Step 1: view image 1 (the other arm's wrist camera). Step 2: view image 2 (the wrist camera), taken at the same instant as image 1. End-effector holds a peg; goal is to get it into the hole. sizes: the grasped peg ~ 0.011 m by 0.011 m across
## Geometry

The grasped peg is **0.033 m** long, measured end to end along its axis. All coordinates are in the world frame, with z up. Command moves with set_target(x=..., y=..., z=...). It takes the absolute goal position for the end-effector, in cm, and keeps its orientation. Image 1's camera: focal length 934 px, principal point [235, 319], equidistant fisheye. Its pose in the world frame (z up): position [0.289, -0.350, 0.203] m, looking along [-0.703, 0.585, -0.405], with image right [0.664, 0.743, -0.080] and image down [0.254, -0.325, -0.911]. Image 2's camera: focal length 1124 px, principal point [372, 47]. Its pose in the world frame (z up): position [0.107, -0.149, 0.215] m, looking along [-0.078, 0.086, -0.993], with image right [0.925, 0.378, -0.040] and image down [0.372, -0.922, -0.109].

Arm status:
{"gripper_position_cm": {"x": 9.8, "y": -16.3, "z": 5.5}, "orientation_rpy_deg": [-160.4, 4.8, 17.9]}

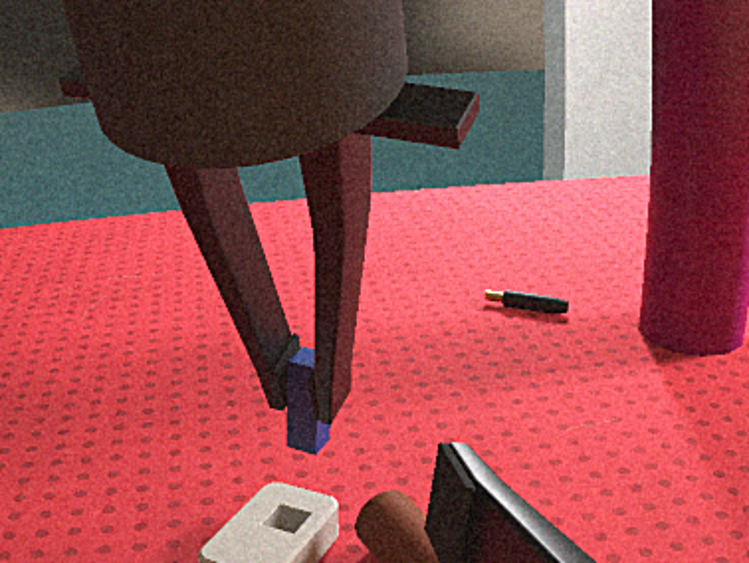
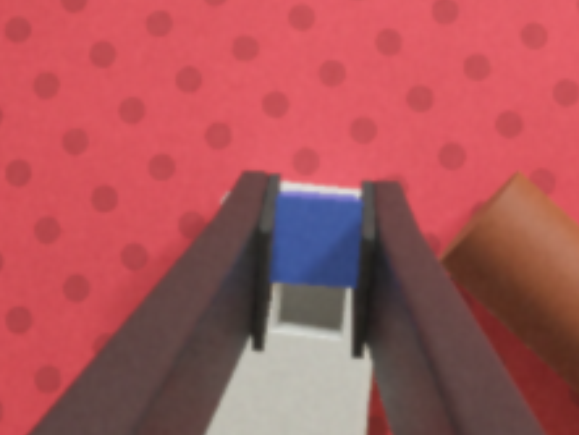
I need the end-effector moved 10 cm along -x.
set_target(x=-0.2, y=-16.3, z=5.5)
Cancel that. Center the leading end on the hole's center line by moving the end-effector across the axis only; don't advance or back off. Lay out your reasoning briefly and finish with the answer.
Now at {"x": 9.8, "y": -16.3, "z": 5.5}
Move by {"x": 0.2, "y": -1.4, "z": 0.0}
x: 9.8 + 0.2 = 10.0
y: -16.3 - 1.4 = -17.7
z: 5.5 + 0.0 = 5.5
Final answer: set_target(x=10.0, y=-17.7, z=5.5)
